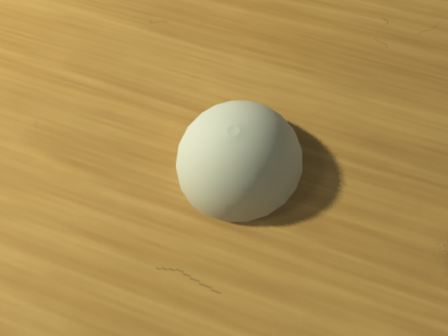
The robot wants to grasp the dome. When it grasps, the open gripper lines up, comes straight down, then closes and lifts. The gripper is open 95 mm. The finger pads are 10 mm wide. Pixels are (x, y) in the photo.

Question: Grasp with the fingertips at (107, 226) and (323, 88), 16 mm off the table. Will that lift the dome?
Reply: No.
